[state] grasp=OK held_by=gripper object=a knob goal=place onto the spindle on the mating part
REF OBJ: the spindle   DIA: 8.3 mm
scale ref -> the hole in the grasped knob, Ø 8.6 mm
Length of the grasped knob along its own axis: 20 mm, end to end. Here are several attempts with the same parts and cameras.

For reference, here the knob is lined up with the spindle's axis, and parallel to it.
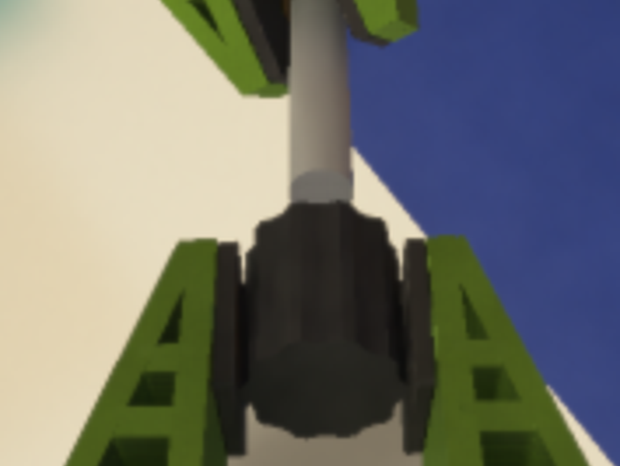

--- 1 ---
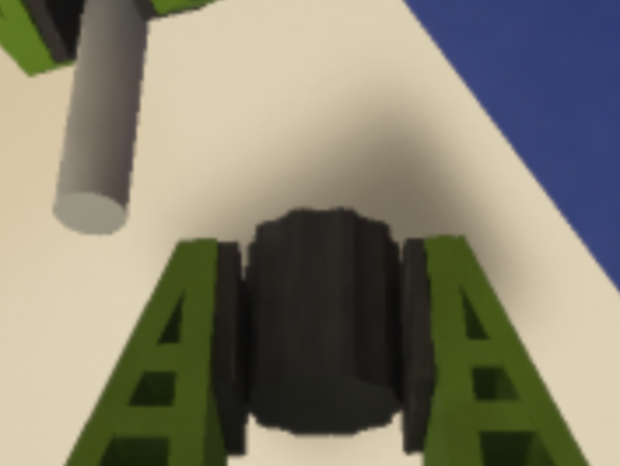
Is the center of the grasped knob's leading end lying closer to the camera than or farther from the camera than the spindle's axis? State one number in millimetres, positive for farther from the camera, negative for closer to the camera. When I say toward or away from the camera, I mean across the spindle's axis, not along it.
2.0
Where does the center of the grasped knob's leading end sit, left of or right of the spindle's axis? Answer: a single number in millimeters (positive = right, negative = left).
27.1
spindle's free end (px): [90, 214]
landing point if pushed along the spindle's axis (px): [323, 244]

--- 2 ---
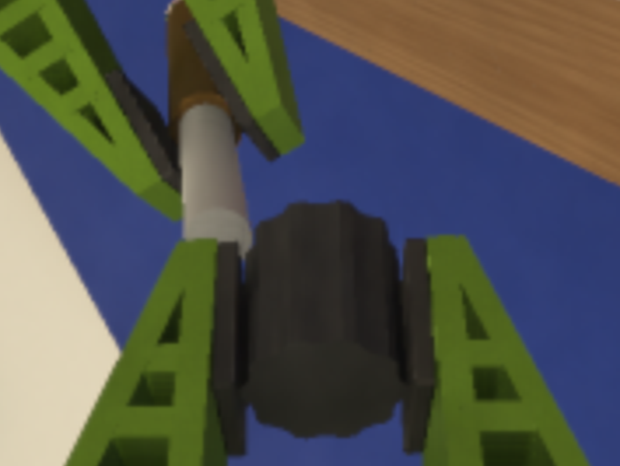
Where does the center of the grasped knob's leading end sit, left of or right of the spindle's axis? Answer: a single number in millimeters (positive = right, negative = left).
11.9
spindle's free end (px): [218, 239]
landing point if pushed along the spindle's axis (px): [315, 233]

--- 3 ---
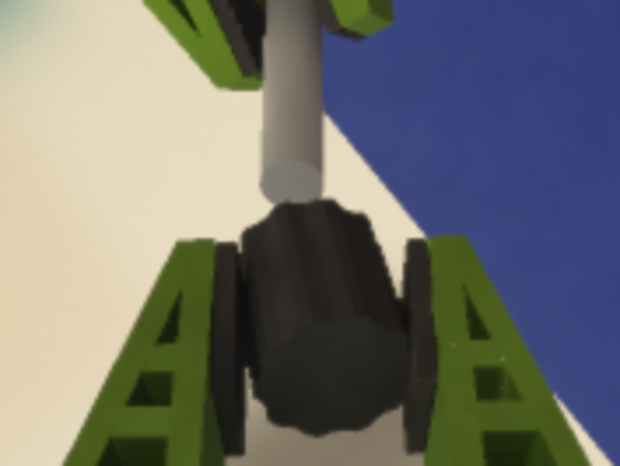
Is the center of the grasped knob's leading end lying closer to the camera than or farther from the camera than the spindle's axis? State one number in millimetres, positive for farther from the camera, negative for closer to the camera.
0.0
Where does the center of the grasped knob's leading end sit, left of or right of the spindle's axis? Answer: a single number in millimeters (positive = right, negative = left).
1.8
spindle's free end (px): [292, 185]
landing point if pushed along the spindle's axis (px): [306, 185]

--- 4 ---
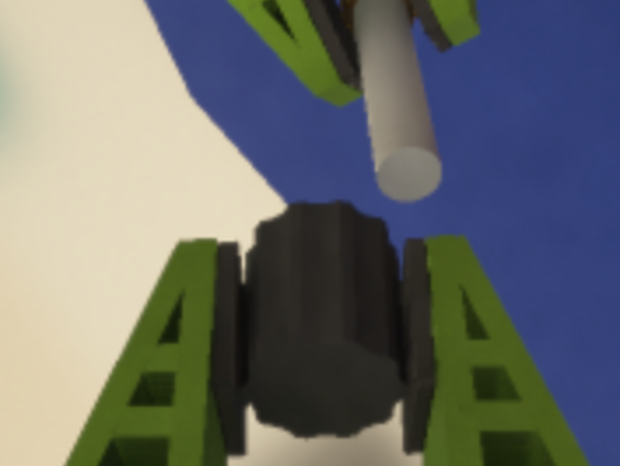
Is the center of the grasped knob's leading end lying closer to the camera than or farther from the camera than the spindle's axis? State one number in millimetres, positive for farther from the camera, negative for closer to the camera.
1.1
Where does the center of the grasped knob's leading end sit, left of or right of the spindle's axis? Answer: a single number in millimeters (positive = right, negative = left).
-11.9
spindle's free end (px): [409, 175]
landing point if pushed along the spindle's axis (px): [317, 195]
